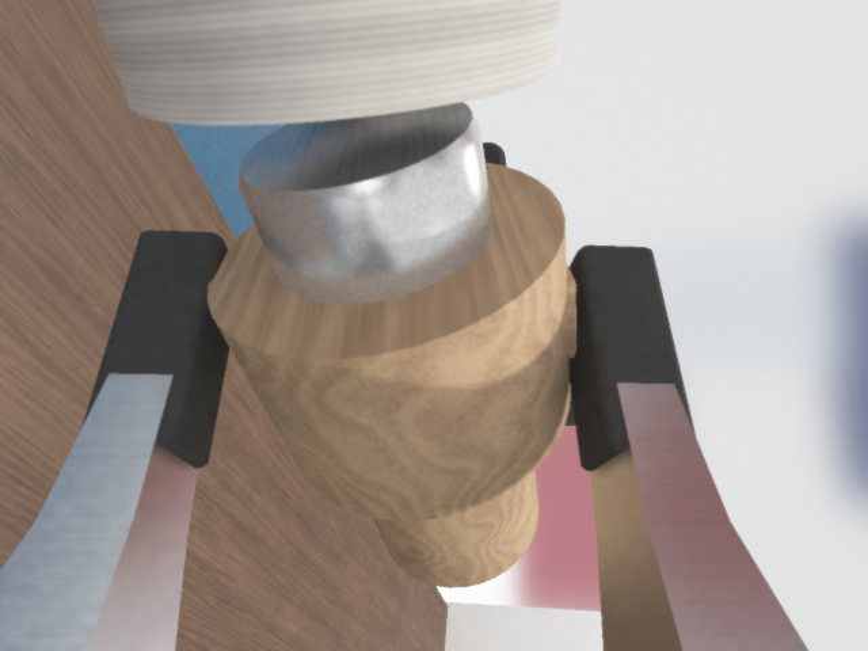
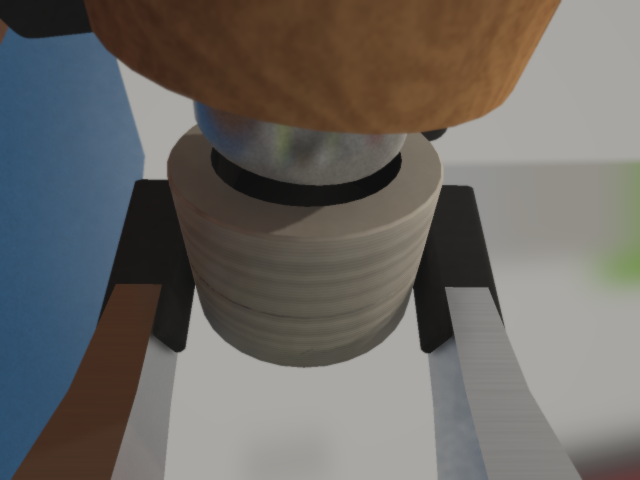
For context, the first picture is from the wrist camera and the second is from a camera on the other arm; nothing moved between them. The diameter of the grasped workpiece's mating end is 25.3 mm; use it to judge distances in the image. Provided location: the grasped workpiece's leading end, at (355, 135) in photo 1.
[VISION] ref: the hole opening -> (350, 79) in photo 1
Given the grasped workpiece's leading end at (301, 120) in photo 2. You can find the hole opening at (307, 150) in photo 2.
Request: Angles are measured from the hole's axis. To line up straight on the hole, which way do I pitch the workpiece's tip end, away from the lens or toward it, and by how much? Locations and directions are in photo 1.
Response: Away from the lens, 6°
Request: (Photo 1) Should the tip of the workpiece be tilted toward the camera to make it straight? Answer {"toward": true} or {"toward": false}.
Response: {"toward": false}
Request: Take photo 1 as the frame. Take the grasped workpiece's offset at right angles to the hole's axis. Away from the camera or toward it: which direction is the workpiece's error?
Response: Away from the camera.
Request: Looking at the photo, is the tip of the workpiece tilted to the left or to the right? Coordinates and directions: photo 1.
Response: To the left.
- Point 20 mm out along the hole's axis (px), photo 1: (379, 274)
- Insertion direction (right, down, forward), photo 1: [-0.07, -0.84, -0.53]
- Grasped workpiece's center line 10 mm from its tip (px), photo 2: (312, 36)
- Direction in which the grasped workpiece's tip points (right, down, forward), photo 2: [-0.15, 0.66, 0.74]
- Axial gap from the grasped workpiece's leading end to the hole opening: 5 mm
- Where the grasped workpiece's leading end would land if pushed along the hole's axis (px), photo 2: (301, 160)
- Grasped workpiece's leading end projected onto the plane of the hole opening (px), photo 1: (346, 76)
